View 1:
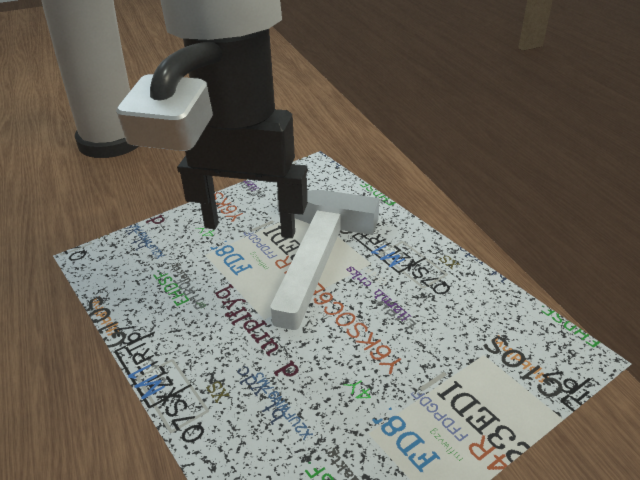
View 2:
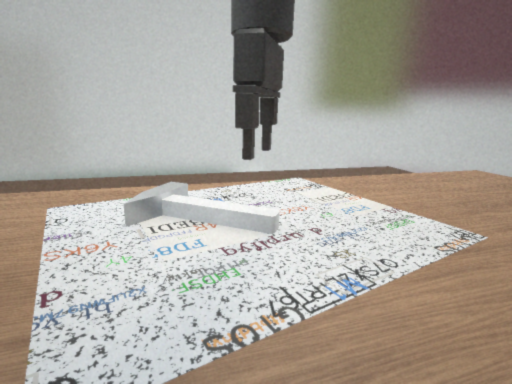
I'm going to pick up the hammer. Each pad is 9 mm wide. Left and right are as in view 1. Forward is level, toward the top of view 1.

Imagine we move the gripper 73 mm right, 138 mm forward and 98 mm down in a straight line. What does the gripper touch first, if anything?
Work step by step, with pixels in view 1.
Path of the gripper's tip: (249, 231) to (332, 223)
Height above the table: 96 mm to -2 mm
After 161 mm, a finger hits the hammer at (361, 211).
Answer: The hammer
